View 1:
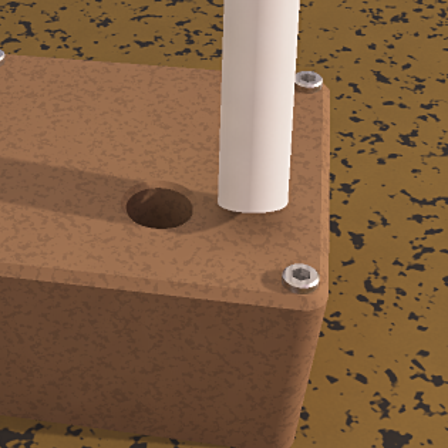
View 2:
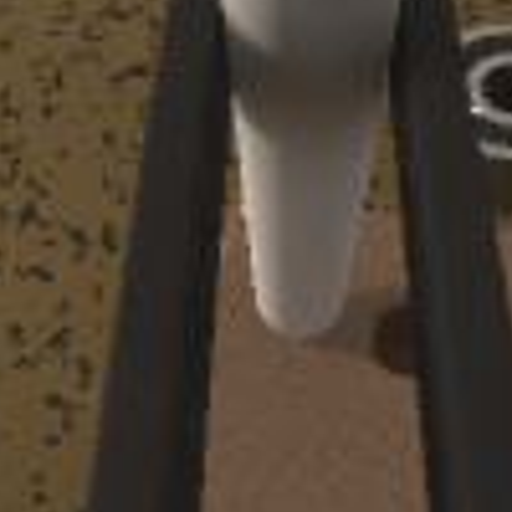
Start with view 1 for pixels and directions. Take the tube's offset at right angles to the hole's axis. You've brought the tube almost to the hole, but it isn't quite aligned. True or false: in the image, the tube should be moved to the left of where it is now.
True

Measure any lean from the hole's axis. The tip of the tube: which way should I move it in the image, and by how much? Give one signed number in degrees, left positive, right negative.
5.1°

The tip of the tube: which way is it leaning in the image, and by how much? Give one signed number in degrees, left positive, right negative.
-5.1°

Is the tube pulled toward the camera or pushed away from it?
pulled

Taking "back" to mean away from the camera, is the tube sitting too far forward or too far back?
too far forward

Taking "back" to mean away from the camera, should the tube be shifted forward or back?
back

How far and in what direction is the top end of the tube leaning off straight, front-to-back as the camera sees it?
20.4° away from the camera
